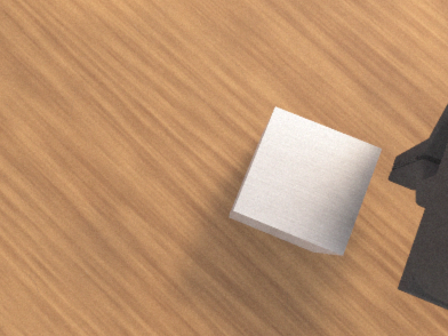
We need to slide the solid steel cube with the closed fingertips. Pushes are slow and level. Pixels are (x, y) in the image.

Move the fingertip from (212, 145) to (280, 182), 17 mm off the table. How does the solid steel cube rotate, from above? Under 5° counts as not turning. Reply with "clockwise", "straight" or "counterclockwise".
straight
